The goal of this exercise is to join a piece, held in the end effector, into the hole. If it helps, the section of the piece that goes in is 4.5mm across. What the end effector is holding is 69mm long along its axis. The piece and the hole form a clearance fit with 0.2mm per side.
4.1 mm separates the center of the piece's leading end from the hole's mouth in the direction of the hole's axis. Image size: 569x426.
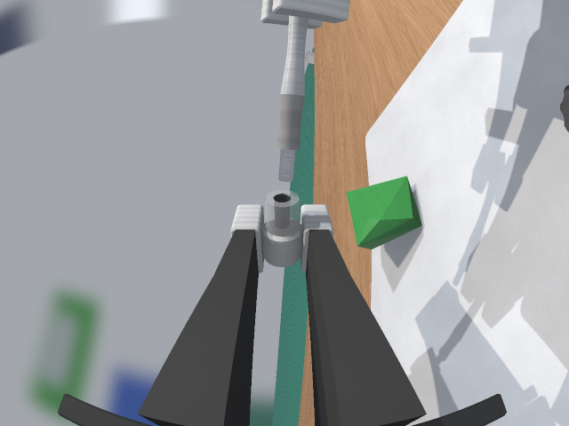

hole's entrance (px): [282, 197]
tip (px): [285, 180]
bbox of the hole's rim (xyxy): [274, 194, 290, 202]
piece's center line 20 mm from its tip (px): [290, 115]
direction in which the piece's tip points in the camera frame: [-0.07, 0.92, 0.37]
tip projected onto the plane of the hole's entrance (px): [285, 191]

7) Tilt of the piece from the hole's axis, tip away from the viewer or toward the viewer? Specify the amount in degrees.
13 degrees toward

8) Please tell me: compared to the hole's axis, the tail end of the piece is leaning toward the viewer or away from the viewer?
away

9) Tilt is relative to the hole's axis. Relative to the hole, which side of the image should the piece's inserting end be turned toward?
Right

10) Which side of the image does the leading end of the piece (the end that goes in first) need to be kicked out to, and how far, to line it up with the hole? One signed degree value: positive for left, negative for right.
-4°

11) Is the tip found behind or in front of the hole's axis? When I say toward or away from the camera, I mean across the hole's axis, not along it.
behind

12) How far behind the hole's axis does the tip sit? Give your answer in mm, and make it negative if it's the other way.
4
